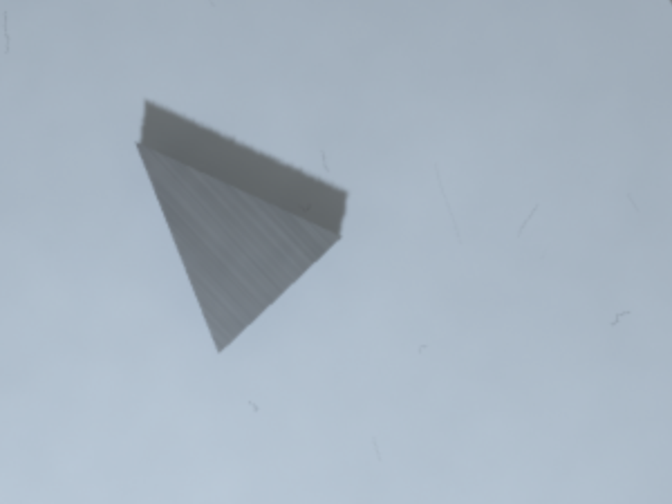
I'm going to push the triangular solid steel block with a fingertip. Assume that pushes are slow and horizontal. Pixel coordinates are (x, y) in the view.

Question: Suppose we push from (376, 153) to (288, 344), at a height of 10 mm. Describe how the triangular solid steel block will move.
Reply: It slides, and turns clockwise by about 55° (seen from above).
